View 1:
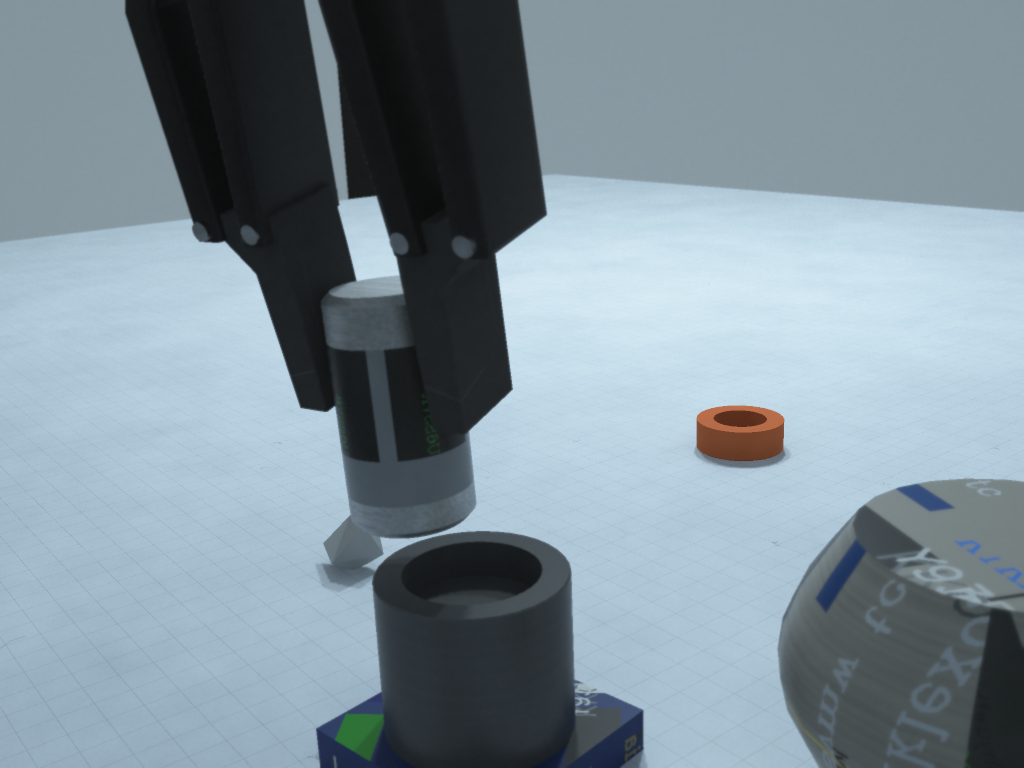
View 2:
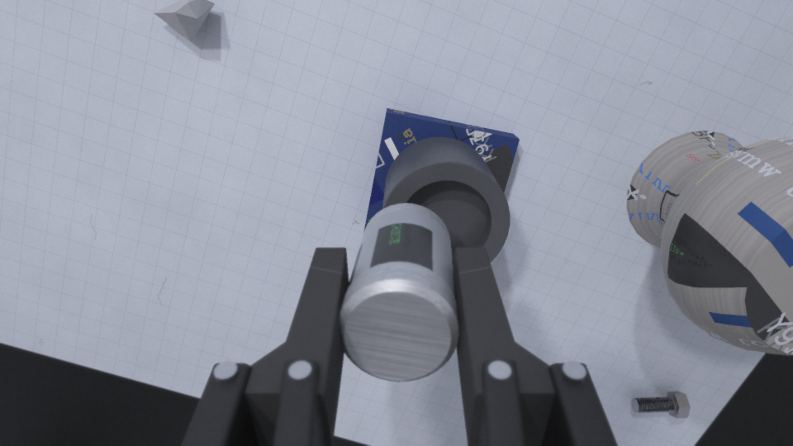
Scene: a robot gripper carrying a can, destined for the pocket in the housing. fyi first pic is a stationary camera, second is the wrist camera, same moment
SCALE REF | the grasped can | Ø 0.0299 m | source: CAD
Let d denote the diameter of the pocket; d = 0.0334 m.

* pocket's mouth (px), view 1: (471, 571)
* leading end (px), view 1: (414, 516)
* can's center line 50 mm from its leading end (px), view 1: (389, 311)
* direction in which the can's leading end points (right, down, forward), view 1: [0.09, 0.96, 0.27]
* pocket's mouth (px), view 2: (445, 224)
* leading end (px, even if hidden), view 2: (406, 242)
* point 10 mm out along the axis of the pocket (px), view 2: (448, 235)
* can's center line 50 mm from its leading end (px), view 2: (398, 324)
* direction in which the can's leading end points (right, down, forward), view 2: [0.05, -0.39, 0.92]
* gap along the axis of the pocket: 12.0 mm
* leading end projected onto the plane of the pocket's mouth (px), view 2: (406, 228)
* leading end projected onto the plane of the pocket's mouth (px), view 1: (418, 562)

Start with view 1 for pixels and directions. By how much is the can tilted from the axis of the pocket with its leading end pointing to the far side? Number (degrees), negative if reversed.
-1

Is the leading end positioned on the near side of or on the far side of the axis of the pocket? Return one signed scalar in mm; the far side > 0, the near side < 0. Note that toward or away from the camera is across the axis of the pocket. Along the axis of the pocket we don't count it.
7.1

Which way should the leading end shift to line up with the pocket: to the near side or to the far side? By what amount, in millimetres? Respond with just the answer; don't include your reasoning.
near side, 7.1 mm

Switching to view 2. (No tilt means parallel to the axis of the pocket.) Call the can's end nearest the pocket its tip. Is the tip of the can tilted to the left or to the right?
The tip is tilted to the right.

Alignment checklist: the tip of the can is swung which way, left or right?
right
